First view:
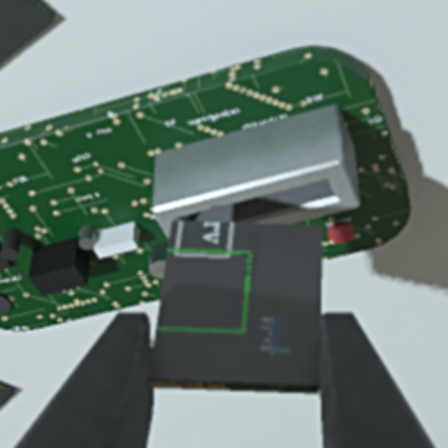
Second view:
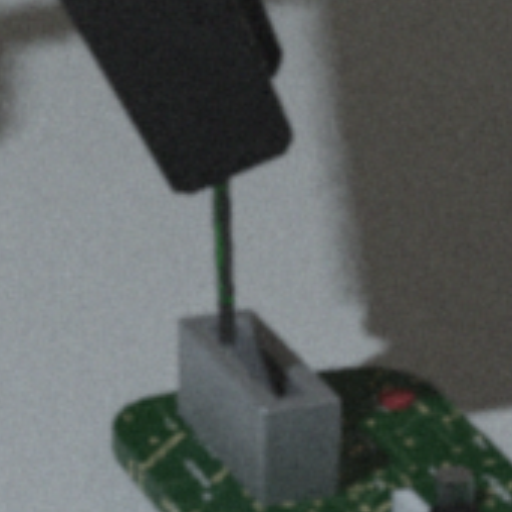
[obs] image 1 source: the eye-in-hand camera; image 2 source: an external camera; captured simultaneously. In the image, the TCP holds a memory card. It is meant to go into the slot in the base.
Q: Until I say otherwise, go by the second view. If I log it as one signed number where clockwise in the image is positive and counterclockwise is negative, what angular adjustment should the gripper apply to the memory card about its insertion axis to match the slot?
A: -19°
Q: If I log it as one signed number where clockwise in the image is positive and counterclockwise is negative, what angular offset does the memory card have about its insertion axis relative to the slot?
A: 19°
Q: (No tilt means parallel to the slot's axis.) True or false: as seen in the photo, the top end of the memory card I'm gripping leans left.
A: True
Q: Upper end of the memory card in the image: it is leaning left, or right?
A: left
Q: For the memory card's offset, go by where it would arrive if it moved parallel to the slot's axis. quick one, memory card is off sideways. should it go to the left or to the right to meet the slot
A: to the right
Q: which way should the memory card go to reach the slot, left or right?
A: right
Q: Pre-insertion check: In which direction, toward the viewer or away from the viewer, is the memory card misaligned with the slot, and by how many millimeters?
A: Toward the viewer, 2 mm
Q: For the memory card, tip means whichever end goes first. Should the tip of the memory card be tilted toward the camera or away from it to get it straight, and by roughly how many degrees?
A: Toward the camera, 4°
